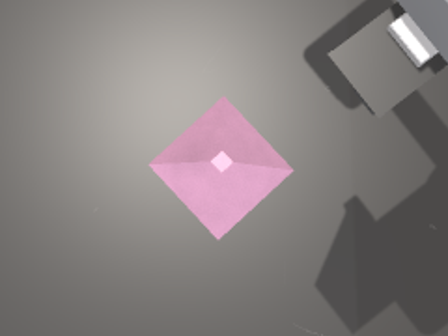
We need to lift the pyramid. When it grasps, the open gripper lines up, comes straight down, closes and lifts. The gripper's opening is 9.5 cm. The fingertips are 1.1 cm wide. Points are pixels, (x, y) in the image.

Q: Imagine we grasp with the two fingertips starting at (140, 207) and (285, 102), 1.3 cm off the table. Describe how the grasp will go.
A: It slips out of the fingers as they lift.
